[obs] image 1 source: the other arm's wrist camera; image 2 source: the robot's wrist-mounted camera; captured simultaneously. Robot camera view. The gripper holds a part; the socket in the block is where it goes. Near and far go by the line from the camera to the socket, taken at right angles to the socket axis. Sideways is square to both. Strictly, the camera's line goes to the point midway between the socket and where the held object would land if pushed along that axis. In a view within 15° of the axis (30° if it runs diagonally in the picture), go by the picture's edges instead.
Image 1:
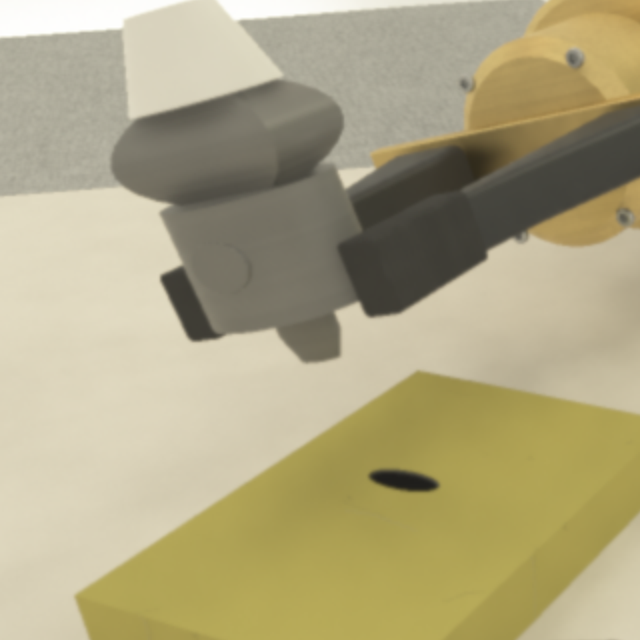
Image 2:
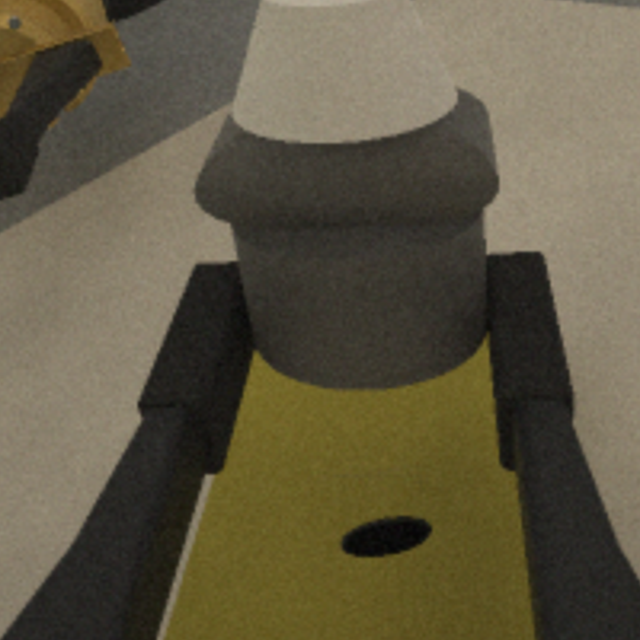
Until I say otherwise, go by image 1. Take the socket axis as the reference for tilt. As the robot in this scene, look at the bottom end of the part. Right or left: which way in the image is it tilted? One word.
right

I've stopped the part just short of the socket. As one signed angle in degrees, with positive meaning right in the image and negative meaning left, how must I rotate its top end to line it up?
11°

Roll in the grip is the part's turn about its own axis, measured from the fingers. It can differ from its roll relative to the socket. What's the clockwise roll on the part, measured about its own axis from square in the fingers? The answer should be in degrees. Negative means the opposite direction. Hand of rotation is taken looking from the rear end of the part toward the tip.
0

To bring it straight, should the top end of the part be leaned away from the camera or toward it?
Lean it 10 degrees toward the camera.

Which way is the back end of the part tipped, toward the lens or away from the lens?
Away from the lens
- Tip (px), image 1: (321, 359)
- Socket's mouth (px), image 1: (403, 480)
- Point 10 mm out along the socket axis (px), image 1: (396, 440)
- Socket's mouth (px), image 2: (385, 536)
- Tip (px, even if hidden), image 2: (375, 379)
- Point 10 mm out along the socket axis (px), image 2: (366, 502)
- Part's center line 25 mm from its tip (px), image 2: (362, 262)
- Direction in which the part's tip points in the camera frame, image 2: [0.08, 0.87, 0.48]
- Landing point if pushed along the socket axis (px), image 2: (431, 493)
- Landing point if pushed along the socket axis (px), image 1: (349, 489)

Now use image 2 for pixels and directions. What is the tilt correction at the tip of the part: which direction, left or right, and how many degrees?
Right, 14°

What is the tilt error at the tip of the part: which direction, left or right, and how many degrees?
Left, 14°
